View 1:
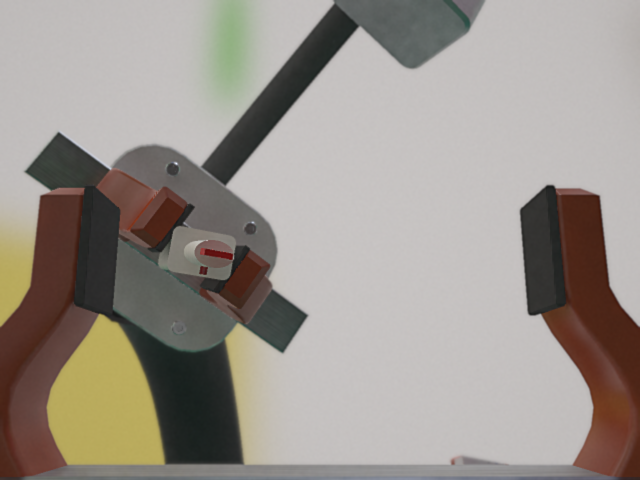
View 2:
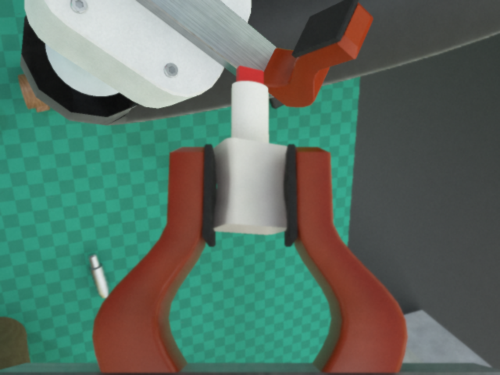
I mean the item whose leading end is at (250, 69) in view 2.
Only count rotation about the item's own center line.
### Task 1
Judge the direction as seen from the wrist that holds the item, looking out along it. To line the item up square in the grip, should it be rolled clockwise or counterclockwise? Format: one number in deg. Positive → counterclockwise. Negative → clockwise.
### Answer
26

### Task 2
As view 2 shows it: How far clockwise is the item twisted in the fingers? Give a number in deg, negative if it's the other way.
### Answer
26

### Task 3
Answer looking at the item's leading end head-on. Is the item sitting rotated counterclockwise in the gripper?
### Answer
Yes
